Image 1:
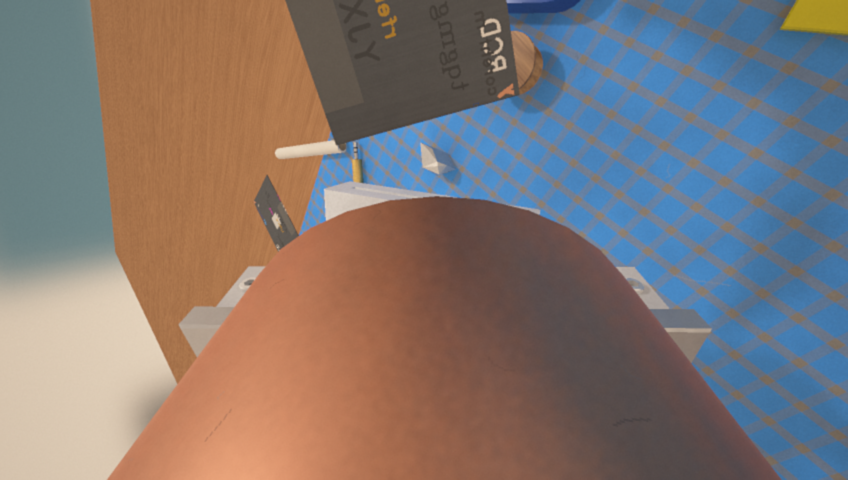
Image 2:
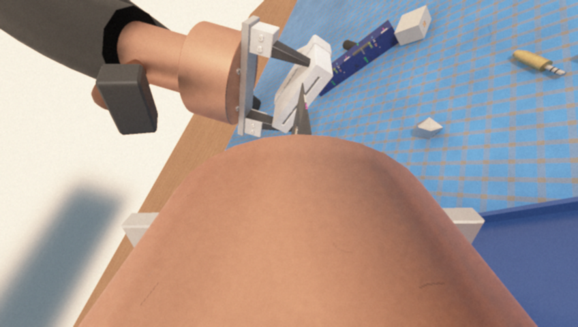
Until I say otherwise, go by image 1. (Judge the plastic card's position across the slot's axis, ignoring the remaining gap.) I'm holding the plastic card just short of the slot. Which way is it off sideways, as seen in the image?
Left.
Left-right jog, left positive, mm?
-2 mm
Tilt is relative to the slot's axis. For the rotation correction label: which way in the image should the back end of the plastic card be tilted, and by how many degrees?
Right, 18°
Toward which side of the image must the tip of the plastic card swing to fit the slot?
Left
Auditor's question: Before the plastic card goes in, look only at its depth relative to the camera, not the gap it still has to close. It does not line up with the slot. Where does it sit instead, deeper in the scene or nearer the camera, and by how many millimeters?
Nearer the camera, 3 mm
